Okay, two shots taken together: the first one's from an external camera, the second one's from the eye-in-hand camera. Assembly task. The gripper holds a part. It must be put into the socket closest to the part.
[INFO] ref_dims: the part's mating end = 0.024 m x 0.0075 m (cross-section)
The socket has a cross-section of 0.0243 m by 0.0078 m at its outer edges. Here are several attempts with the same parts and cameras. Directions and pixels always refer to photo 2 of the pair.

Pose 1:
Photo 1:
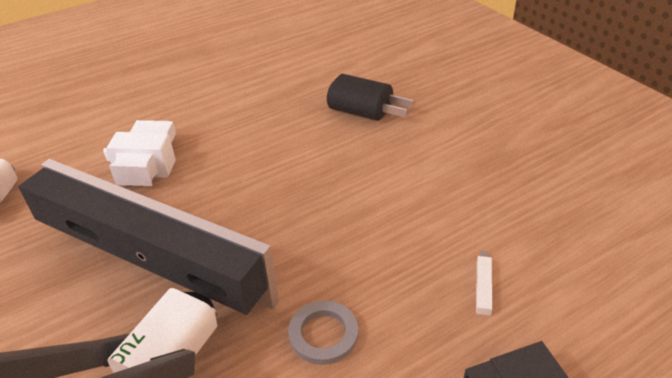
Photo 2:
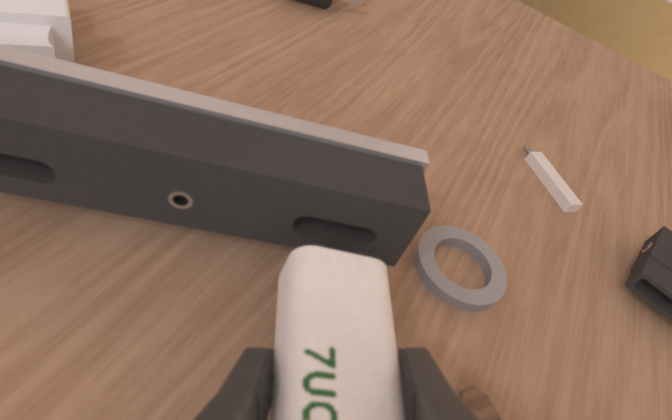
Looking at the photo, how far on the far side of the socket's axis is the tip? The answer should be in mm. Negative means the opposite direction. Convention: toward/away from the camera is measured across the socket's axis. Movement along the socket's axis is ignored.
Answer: 3
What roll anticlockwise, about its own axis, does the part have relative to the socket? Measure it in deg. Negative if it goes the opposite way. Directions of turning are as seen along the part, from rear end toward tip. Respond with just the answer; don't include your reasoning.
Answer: -3.8
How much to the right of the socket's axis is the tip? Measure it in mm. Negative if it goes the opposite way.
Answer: -1
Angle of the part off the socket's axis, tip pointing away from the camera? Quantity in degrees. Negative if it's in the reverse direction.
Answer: -0.4

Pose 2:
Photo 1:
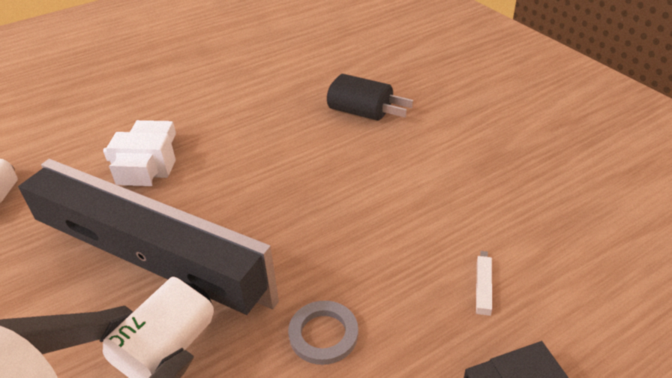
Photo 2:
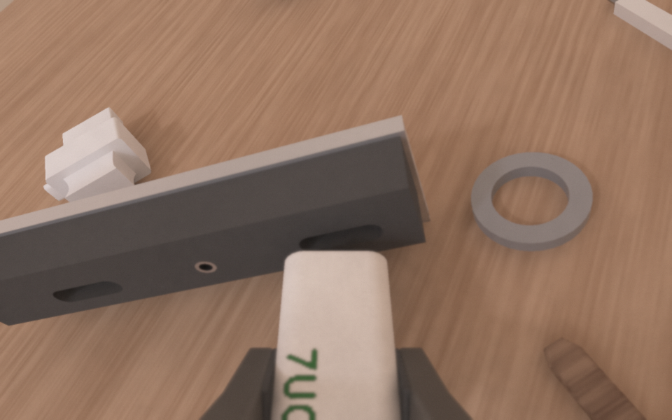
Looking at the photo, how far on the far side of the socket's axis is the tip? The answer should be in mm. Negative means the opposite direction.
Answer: 2
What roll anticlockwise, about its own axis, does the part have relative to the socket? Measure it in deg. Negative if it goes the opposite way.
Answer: -18.0
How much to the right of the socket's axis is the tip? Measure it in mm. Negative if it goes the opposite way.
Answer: -1
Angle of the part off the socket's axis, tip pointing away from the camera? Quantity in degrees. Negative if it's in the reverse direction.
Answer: 5.7
